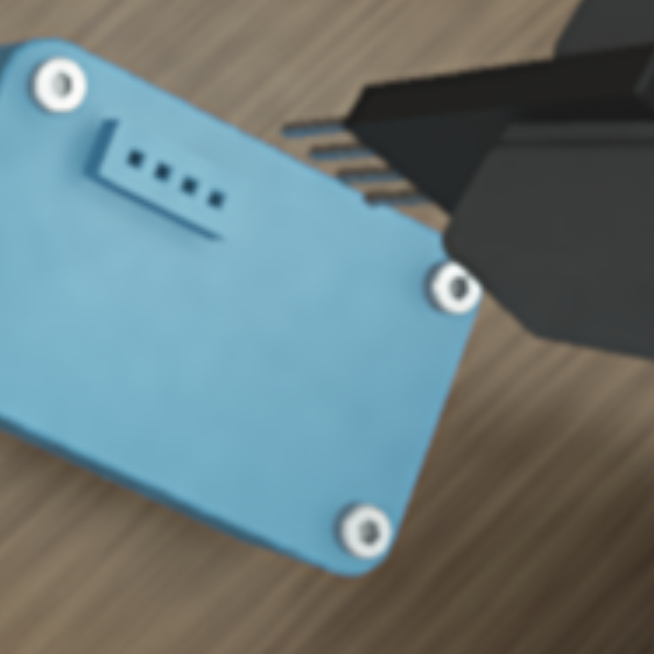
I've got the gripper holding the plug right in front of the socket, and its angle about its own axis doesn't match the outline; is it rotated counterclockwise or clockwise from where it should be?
It's rotated 12° clockwise from where it should be.

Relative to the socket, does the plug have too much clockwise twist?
Yes.

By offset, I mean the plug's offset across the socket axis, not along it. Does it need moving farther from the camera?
Yes.

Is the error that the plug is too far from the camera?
No

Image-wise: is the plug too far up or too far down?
Too far up

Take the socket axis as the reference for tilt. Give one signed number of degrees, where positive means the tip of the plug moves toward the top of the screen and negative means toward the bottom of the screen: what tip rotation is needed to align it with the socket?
3

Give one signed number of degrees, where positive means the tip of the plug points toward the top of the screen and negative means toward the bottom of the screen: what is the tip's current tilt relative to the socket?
-3

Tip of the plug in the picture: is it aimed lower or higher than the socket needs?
lower
